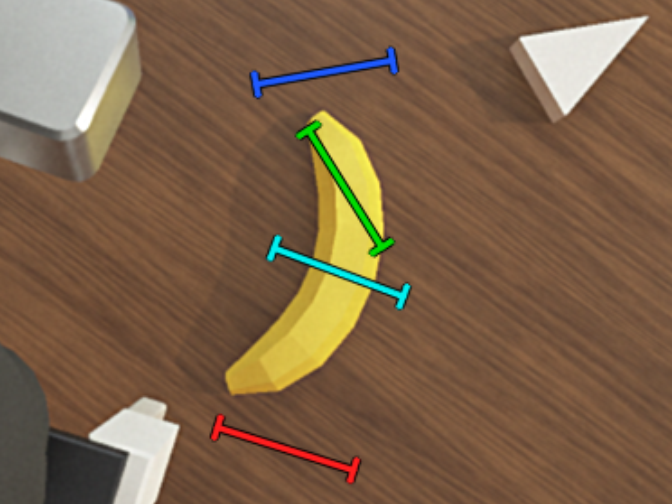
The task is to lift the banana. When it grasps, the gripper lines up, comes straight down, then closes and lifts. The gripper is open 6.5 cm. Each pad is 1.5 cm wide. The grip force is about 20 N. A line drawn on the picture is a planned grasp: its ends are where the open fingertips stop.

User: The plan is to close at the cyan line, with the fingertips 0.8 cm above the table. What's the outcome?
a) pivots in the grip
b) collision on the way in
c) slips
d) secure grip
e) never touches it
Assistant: d
